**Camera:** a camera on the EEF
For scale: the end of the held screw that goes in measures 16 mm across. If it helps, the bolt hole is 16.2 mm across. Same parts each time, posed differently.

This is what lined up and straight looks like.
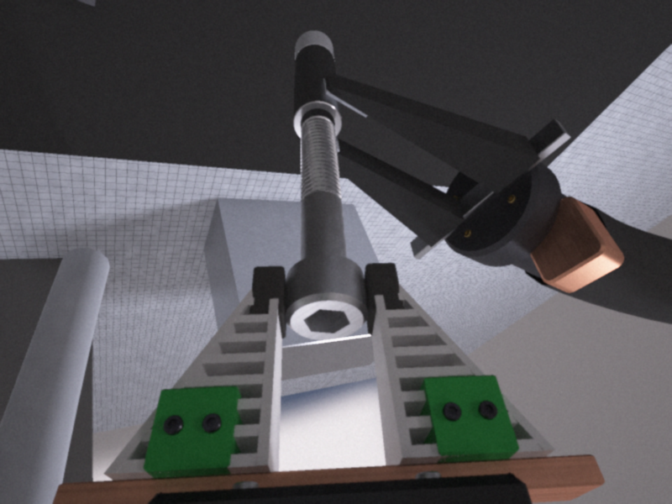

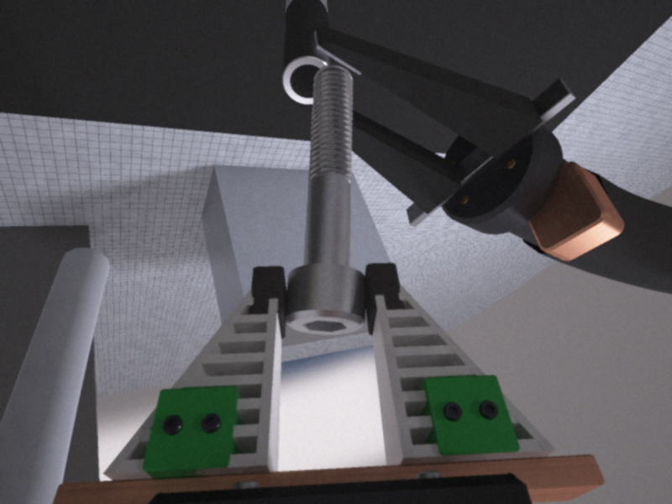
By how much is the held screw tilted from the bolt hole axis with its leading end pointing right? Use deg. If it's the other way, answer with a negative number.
5
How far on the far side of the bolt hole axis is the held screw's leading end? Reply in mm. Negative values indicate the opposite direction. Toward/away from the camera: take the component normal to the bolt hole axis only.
-7.8
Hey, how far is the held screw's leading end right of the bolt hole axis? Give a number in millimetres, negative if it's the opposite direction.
10.7

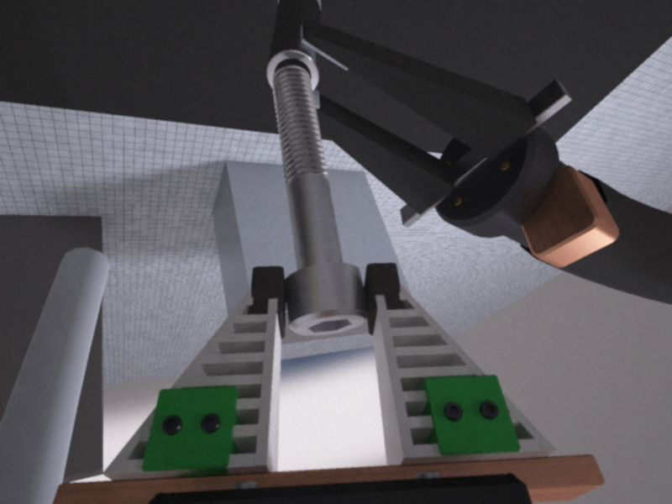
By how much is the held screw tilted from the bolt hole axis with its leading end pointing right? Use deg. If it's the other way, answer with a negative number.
-11
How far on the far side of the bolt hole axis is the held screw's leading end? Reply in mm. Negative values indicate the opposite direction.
-5.6
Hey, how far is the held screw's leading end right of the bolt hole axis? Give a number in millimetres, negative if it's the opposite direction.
-0.5

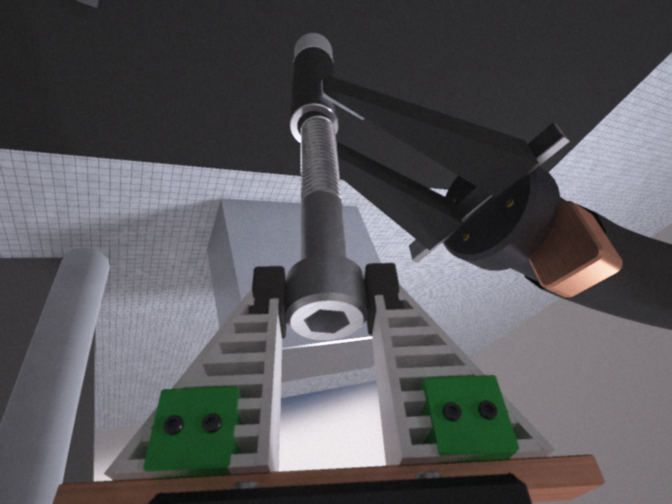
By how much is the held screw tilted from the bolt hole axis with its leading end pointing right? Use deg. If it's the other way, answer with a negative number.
-1
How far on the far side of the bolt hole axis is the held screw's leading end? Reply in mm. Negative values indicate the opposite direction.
-0.8
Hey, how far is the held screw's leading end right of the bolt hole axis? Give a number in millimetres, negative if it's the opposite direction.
1.7

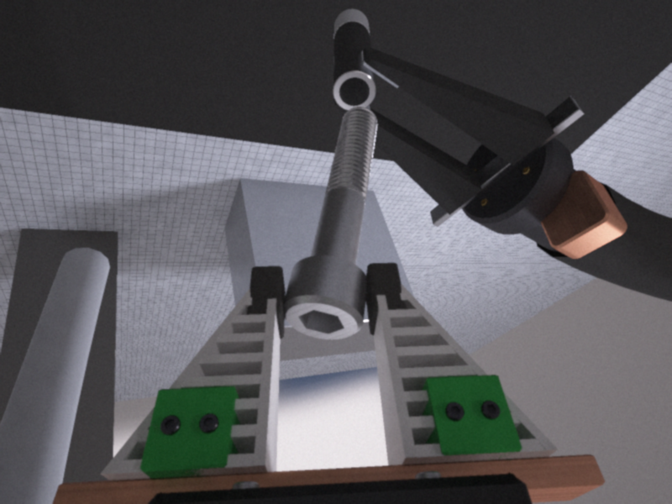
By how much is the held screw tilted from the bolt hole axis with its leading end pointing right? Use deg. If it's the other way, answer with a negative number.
8
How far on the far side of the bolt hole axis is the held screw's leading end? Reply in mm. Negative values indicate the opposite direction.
-8.6
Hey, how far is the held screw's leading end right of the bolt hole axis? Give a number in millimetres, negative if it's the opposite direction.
2.1

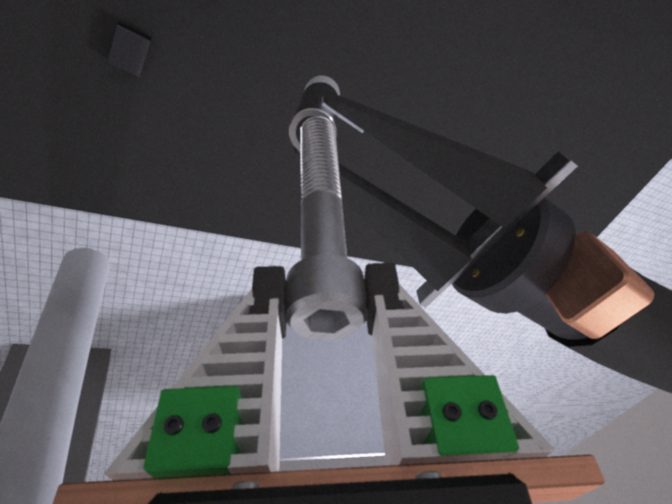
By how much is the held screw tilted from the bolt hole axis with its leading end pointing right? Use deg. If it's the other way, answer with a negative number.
-8
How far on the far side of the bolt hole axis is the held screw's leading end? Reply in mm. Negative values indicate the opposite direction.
-3.3
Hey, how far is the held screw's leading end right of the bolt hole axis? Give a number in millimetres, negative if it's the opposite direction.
2.1

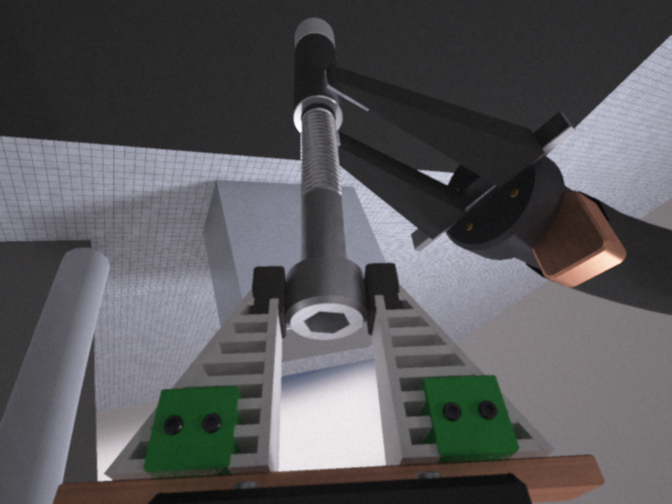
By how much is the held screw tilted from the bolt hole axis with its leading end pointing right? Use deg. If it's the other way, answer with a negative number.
0
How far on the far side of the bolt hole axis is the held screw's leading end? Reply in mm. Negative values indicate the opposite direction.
0.0
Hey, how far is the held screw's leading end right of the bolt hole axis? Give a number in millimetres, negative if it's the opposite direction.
0.0

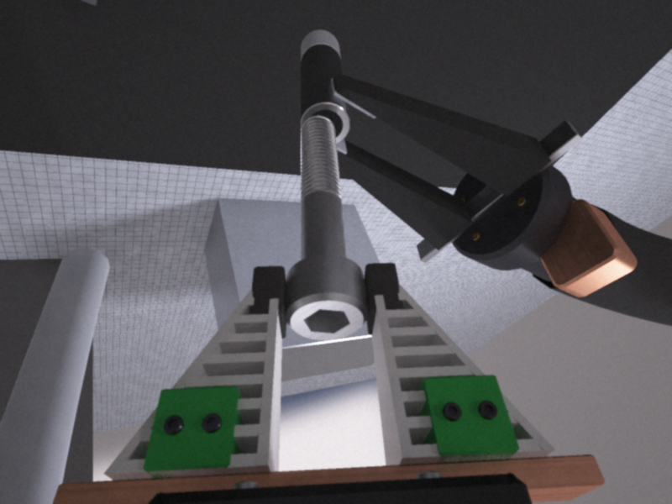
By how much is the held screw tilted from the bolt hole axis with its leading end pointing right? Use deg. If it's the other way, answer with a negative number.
0
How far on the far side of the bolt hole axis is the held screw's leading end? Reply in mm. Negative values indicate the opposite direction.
2.0
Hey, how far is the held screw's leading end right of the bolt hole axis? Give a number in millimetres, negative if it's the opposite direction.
-3.5
